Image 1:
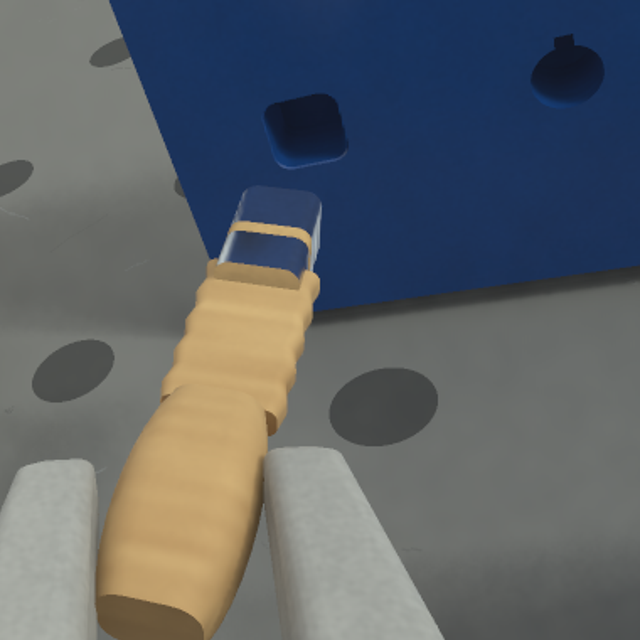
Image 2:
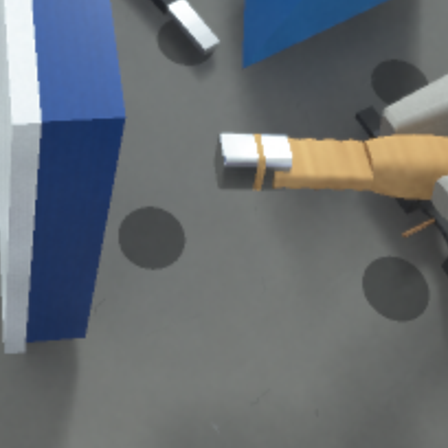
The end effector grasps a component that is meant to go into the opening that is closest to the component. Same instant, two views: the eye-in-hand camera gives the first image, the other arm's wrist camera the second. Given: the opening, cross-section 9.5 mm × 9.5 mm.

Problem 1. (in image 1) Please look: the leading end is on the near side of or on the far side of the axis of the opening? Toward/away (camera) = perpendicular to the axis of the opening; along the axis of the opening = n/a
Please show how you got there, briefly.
Image 1: leading end at (282, 219), opening at (305, 132)
Image 2: leading end at (218, 161), opening at (87, 185)
Let g be the gap along the axis, d the offset away from image 1's camera, and s the offset to the right in image 1
s ≈ -0.9 mm
In image 1 it looks 9.3 mm out along the axis: 0.52 g + 0.85 d + 0.01 s = 9.3
In image 2 it looks 25.6 mm out along the axis: 0.99 g - 0.07 d - 0.08 s = 25.6
Solving: g = 25.5 mm, d = -4.6 mm
=> Near side
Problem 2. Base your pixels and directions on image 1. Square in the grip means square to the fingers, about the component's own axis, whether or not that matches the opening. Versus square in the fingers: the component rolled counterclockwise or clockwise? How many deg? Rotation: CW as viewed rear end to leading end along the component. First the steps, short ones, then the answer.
Across its leading end, its midline runs from (245, 214) to (319, 223)
Square in the fingers, that would run from (245, 214) to (319, 224)
So it's rolled about 1° counterclockwise
=> Counterclockwise, 1 degree
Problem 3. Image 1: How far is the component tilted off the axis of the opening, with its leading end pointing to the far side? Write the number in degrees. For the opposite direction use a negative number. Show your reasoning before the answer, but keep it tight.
If it were straight, the component would be seen about 36° from end-on
It's seen about 39° from end-on
Its rear end leans 39 - 36 = 3° to the far side, so its leading end points to the near side
=> -3
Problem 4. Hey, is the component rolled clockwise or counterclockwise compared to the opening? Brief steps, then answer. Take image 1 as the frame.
Across its leading end, its midline runs from (245, 214) to (319, 223)
Matched to the opening, that would run from (246, 223) to (318, 214)
So it's rolled about 17° clockwise
=> Clockwise
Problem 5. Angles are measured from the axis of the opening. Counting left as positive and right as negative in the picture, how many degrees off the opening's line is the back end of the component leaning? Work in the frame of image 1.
5°
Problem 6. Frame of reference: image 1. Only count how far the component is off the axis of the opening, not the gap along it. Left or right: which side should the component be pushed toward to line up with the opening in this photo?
right
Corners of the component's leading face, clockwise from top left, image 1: (245, 183), (321, 192), (317, 253), (245, 244)
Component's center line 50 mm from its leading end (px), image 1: (152, 615)
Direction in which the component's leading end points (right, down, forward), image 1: [0.28, -0.73, 0.63]
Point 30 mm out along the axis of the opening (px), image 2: (239, 175)
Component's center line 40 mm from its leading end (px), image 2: (420, 166)
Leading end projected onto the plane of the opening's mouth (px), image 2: (88, 168)
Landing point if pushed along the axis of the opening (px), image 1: (303, 98)
